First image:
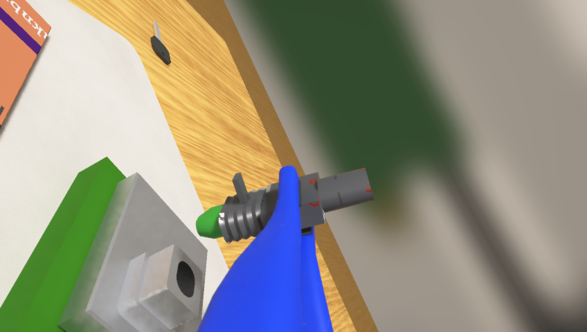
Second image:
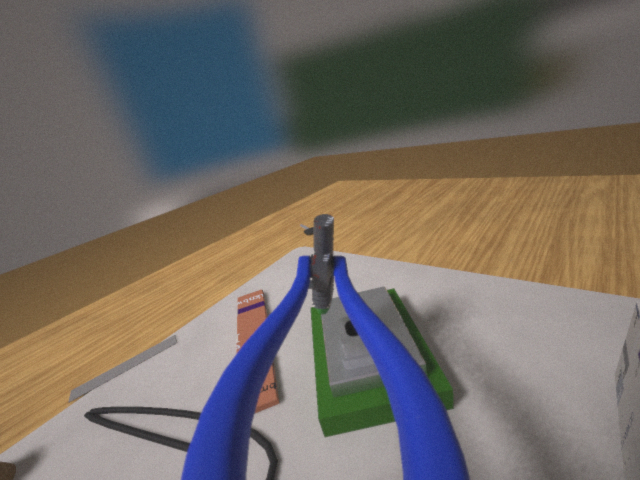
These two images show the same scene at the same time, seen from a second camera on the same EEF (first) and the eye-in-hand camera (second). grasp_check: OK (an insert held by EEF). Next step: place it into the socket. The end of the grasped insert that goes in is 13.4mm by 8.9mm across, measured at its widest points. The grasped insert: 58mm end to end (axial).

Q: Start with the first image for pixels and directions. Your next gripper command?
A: Swing the insert's tail end 12.8° toward the top of the picture and 2.8° nearer to the camera, pivoting on its leading end. Roll it 14.2° anticlockwise, as seen from its tail end. Shift the insert 14.1 mm toward the bottom of the picture and 6.3 mm further from the camera. Then push it straight in.

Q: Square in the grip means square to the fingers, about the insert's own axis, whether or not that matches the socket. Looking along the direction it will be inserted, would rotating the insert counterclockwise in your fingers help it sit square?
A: Yes

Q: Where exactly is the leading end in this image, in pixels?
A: [200, 225]

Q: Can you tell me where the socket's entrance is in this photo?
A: [186, 278]

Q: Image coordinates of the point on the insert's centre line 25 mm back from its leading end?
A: [270, 208]

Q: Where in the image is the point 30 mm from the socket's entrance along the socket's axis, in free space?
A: [258, 242]

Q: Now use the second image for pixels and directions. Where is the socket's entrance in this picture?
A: [353, 327]

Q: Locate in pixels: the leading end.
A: [323, 309]

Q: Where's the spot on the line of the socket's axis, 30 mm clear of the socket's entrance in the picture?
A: [344, 287]

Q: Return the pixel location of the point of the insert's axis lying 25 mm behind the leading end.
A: [323, 274]

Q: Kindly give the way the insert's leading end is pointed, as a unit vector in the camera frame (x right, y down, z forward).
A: [0.00, 0.88, 0.47]

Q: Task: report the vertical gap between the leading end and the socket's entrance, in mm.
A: 16.3

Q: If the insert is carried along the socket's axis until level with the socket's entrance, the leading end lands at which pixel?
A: [328, 330]

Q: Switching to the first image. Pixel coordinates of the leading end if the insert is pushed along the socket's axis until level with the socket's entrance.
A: [160, 246]

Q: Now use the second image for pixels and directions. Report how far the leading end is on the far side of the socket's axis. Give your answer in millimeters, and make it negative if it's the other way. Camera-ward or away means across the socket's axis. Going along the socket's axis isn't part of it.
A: 3.0
